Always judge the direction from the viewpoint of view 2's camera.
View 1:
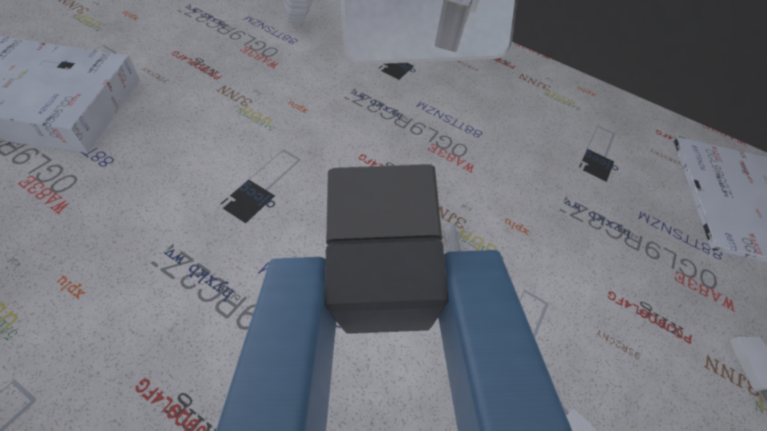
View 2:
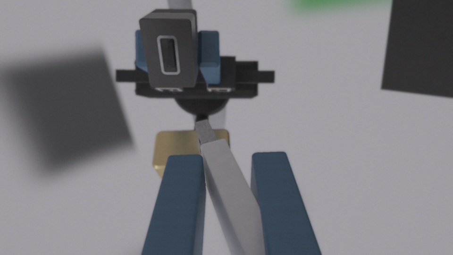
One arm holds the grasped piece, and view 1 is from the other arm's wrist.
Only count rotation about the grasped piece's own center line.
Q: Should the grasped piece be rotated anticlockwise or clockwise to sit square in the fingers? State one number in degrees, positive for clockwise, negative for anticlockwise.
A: -2
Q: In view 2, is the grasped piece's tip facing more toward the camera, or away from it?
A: away
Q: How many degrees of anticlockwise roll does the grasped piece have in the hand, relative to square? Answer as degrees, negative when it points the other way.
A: -2
